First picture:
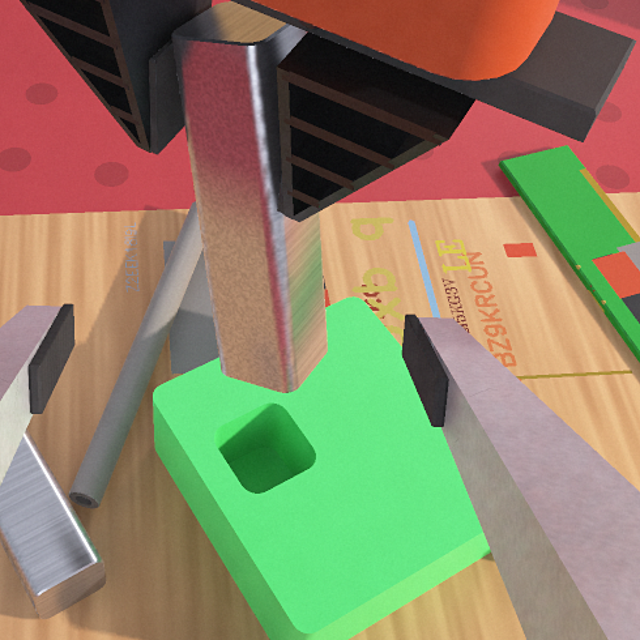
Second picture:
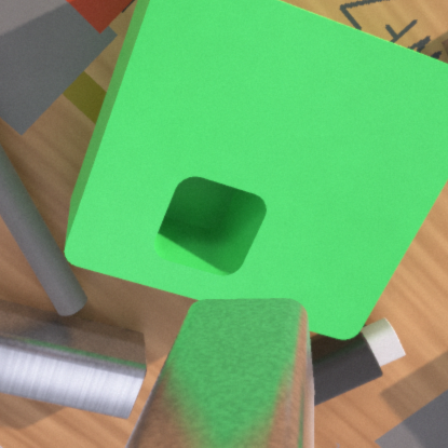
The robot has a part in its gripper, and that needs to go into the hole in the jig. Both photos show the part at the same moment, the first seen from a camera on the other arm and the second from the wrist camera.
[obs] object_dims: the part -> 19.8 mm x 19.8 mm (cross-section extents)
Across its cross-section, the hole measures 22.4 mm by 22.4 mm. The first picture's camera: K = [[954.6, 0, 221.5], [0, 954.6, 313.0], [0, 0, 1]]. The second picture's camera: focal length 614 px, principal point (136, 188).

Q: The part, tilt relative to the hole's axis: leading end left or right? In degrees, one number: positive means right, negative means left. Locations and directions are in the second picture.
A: 15
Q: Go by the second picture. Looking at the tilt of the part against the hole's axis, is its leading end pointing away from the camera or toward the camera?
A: away
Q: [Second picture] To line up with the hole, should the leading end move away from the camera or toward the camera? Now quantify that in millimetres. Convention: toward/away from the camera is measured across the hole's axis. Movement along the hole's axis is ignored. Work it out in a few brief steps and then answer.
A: The second picture: leading end at (250, 352), hole at (209, 227)
The first picture: leading end at (274, 360), hole at (264, 446)
Let g be the gap along the axis, d the offset away from the second picture's camera, and s the offset to the right in the second picture
s ≈ -0.6 mm
In the second picture it looks 21.9 mm out along the axis: 0.47 g + 0.88 d = 21.9
In the first picture it looks 19.7 mm out along the axis: 0.48 g - 0.86 d - 0.17 s = 19.7
Solving: g = 43.6 mm, d = 1.6 mm
=> 1.6 mm toward
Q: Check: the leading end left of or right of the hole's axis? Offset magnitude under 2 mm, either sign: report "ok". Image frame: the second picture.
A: ok
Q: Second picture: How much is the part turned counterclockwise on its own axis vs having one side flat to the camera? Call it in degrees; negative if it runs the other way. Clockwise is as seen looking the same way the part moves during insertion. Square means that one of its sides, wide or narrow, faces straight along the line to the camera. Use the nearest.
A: 16
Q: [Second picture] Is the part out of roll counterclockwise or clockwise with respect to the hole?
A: counterclockwise
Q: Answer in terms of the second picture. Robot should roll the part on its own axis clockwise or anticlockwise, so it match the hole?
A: clockwise
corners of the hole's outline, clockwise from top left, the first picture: (207, 432), (277, 397), (323, 461), (250, 499)
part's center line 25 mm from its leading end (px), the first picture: (265, 268)
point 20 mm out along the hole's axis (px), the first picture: (270, 408)
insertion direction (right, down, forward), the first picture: [-0.04, 0.59, 0.81]
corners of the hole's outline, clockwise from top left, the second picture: (182, 171), (273, 199), (235, 280), (148, 255)
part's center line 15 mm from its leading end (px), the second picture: (239, 402)
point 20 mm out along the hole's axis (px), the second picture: (225, 271)
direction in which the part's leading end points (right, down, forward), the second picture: [0.28, -0.24, 0.93]
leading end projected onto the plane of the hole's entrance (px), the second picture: (209, 233)
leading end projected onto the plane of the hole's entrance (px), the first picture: (260, 450)
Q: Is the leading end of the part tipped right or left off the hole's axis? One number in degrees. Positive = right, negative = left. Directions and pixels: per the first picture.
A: 12
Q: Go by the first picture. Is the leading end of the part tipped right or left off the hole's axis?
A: right
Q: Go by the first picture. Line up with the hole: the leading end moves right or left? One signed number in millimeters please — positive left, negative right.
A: -0.9
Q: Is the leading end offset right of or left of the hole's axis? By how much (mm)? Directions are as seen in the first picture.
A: 0.9 mm left
